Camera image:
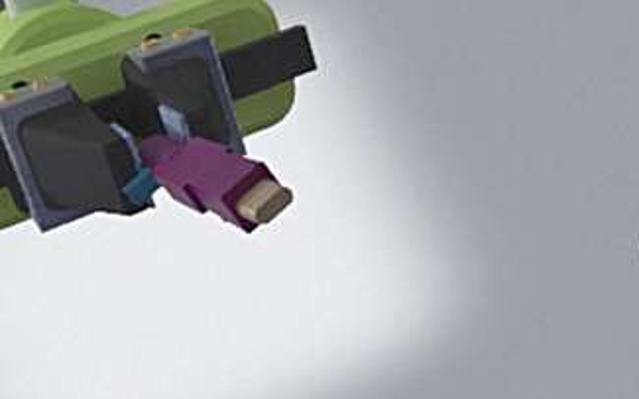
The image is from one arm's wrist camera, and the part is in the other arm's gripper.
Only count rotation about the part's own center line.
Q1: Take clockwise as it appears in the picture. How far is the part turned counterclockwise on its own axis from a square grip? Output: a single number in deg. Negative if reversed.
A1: 19.0
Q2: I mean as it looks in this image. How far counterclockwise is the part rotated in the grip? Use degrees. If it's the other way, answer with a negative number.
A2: 19.0
